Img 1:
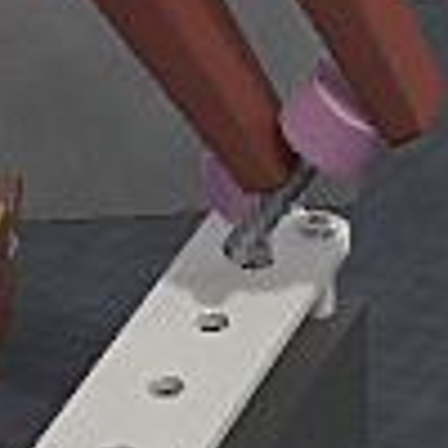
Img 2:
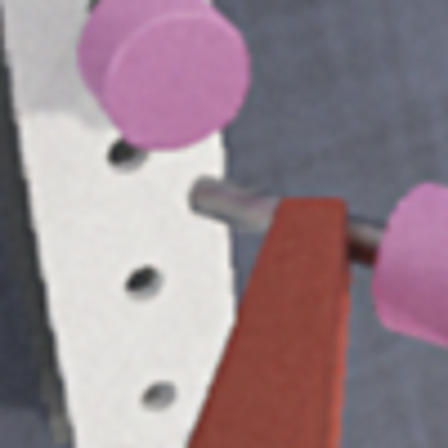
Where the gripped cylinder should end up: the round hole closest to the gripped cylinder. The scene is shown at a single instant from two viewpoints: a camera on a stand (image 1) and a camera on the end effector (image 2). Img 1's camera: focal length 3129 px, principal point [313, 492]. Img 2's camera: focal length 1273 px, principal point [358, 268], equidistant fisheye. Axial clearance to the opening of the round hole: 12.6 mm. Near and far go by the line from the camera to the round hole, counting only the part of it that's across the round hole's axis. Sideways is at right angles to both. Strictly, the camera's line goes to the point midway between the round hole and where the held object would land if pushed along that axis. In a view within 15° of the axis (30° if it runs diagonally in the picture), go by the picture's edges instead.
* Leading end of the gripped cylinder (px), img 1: [233, 255]
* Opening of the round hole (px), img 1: [211, 321]
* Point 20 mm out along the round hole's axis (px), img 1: [208, 211]
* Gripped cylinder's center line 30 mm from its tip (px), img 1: [333, 125]
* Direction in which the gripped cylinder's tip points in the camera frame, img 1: [-0.51, 0.60, 0.62]
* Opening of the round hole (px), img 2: [128, 154]
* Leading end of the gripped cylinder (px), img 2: [194, 193]
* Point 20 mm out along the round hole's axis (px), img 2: [187, 237]
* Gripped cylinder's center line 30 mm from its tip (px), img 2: [433, 262]
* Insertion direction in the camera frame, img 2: [-0.46, -0.52, 0.72]
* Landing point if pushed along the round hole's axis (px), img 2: [157, 143]
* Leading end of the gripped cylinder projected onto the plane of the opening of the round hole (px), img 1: [234, 324]
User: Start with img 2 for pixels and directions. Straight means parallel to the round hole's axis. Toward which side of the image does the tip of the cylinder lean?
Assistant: Left
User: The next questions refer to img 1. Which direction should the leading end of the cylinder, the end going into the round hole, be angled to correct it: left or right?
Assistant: right
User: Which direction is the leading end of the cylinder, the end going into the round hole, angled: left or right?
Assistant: left
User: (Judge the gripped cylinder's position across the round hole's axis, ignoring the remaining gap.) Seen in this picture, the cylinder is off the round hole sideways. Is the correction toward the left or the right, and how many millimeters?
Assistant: Toward the left, 4 mm
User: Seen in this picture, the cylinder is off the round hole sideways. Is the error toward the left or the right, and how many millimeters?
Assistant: Toward the right, 4 mm
